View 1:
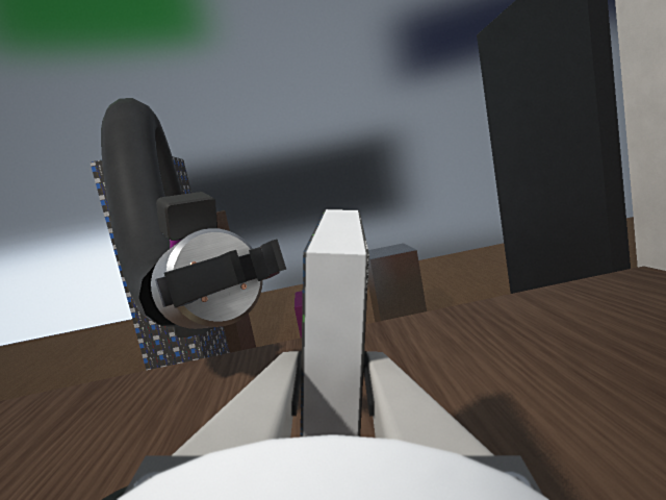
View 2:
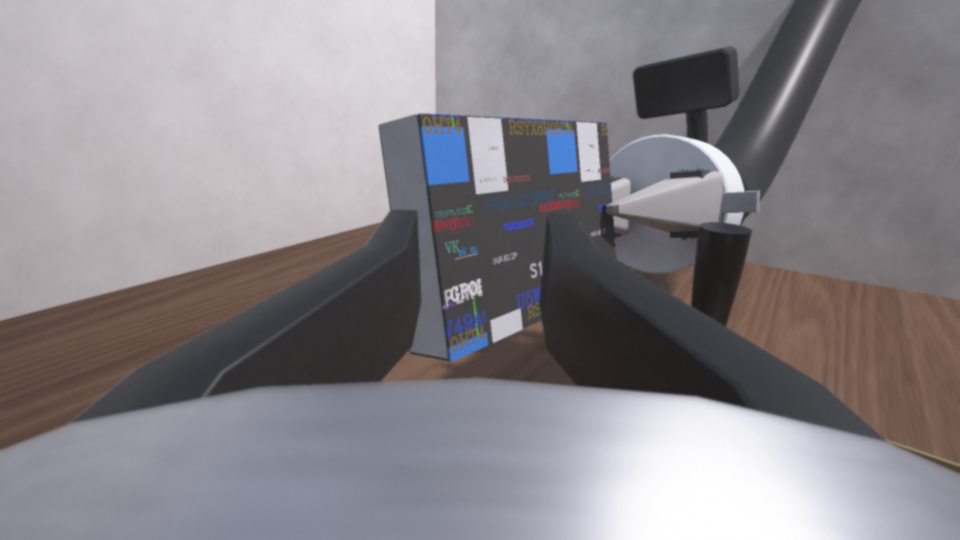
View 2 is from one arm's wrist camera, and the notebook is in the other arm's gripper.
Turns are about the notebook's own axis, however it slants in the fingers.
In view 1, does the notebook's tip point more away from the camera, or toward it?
away
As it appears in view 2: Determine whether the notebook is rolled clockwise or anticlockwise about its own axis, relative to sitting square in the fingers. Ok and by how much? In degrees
anticlockwise, 2 degrees
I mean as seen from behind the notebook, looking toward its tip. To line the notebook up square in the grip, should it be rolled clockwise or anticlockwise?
anticlockwise
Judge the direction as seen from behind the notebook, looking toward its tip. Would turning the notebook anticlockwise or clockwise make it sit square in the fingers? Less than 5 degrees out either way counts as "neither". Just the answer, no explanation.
neither
